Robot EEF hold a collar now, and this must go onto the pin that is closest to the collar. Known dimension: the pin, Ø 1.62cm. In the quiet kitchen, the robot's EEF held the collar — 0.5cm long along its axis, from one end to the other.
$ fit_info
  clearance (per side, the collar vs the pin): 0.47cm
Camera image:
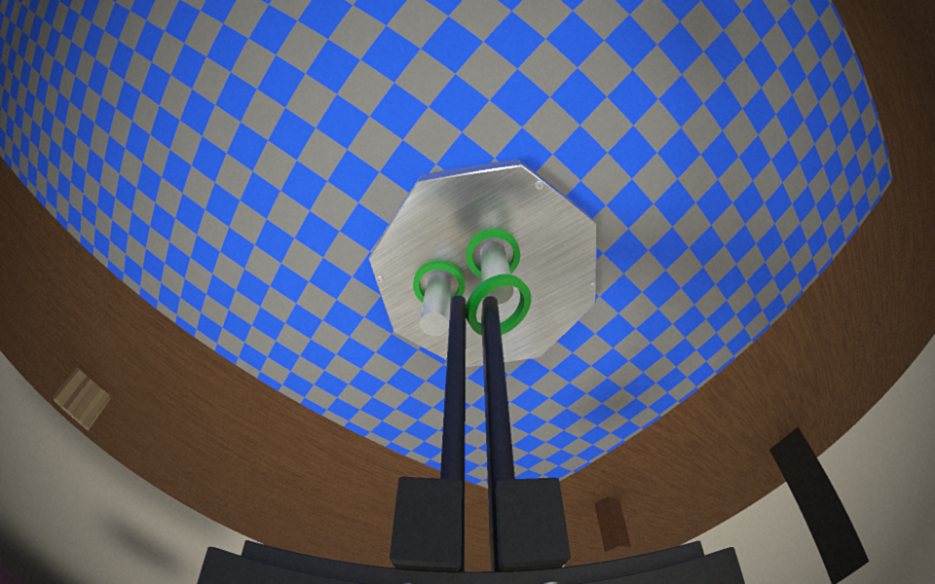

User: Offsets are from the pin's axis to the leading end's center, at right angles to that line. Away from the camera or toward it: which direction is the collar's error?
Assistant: Toward the camera.
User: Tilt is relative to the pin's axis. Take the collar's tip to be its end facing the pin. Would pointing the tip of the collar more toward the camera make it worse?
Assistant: Yes
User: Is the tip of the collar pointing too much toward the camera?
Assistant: Yes
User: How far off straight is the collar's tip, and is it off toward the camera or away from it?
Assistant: 5°, toward the camera
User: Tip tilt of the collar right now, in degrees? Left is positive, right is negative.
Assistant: +21°
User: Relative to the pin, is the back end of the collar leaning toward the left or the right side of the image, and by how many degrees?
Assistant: Toward the right side, 21 degrees
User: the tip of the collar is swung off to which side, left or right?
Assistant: left
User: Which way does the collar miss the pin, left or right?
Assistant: left
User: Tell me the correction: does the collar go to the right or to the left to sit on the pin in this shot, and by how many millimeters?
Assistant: To the right, 1.3 millimeters
